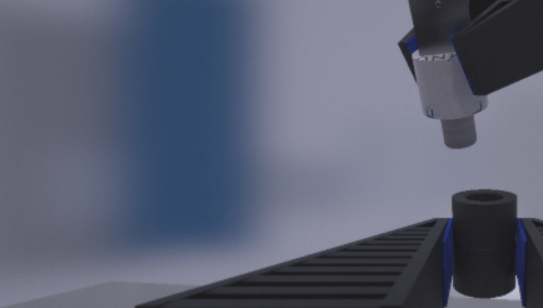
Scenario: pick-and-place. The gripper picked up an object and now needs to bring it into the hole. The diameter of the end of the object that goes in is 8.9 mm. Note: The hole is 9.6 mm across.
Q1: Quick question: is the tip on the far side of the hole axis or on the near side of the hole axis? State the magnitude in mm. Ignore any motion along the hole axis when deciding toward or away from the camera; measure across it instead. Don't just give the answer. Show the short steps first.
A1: Tip at [460, 142], hole at [484, 196]
Gap along the axis ≈ 12.3 mm
Pushed straight in, it lands at [461, 186]
Its miss has a component of 9.7 px to the far side
Scale that way ≈ 0.85 px/mm
Offset = 9.7 / 0.85 = 11.4 mm
=> Far side, 11.4 mm
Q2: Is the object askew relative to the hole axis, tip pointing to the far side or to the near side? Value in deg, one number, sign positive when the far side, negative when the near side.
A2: 17
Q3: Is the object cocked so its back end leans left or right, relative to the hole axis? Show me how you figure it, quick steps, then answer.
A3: Tip at [460, 142]
30 mm back along its center line: [443, 29]
If it were straight, that would be at [459, 26]
The difference has a component of 14.8 px left
At about 4.02 px/mm, that's 14.8 / 4.02 = 3.7 mm
Its back end leans asin(3.7 / 30) = 7° that way, so its tip points right
=> Left
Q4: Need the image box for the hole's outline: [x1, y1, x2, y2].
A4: [465, 192, 503, 200]
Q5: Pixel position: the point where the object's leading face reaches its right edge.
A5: [476, 140]
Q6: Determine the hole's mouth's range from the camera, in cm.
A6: 12.6 cm
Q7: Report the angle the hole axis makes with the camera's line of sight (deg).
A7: 77°
